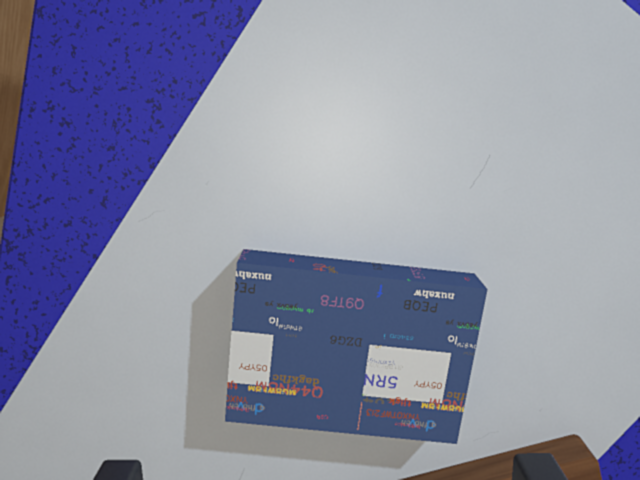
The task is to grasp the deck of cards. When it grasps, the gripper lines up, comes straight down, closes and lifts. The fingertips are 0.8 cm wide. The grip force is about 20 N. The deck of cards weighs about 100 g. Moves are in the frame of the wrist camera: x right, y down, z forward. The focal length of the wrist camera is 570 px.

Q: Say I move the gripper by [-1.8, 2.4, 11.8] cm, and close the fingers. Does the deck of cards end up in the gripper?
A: No

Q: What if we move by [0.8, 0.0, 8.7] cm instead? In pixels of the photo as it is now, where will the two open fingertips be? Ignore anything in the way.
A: [234, 383] and [456, 380]

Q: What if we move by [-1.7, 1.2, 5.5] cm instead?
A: [144, 445] and [405, 441]
